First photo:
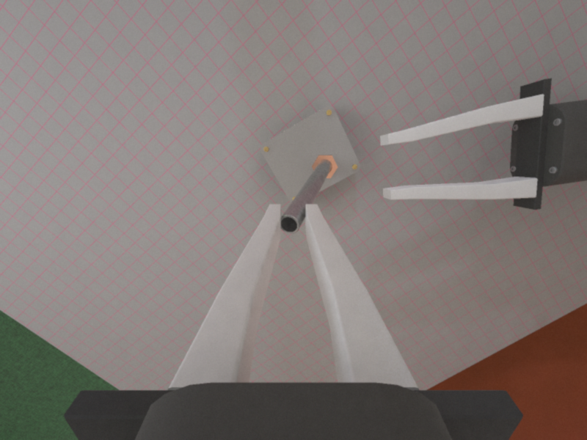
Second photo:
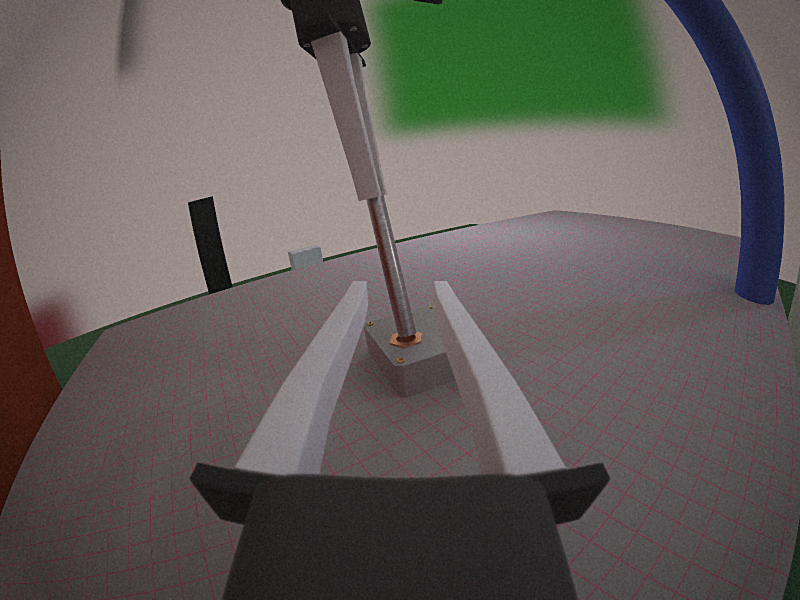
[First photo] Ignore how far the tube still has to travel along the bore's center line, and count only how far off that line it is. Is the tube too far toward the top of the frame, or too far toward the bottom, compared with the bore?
Too far toward the top
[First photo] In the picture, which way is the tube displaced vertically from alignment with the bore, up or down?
Up
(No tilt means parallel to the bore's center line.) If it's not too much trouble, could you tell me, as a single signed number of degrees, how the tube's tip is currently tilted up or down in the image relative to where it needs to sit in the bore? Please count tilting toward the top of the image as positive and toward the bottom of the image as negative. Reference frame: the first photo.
+9°
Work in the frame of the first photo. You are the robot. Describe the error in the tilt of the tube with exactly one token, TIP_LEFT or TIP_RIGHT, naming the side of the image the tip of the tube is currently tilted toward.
TIP_RIGHT
